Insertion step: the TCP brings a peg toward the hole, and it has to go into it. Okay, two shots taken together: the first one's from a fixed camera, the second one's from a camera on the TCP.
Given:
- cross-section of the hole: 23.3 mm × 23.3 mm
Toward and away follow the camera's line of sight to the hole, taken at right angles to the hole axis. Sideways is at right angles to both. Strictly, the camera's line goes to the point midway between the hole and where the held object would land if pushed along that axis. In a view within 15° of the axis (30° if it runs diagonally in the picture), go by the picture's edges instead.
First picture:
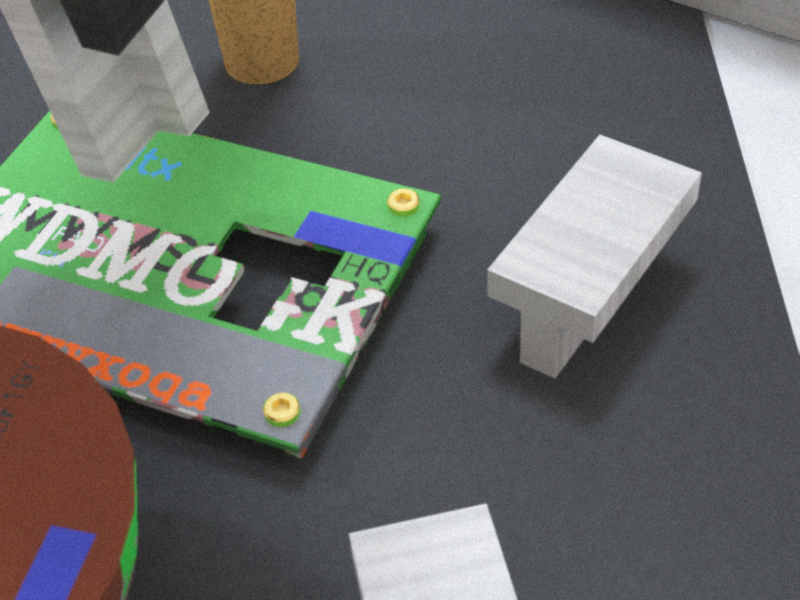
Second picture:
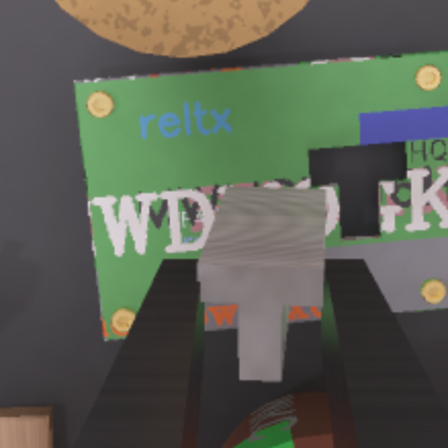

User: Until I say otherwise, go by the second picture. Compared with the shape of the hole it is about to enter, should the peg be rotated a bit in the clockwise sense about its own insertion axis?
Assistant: No

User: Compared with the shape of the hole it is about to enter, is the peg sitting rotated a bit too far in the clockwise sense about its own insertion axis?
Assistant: Yes

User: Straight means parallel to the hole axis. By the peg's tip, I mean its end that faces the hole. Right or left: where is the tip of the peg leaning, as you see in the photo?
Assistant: right

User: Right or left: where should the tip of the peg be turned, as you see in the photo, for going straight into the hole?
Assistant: left

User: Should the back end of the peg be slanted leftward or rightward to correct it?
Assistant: It should be slanted rightward.

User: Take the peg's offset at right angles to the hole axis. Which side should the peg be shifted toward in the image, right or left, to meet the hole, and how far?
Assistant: Right, 21 mm

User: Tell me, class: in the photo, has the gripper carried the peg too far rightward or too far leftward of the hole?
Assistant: It has carried it too far leftward.

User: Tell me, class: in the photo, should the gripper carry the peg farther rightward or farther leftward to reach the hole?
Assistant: It should carry it farther rightward.
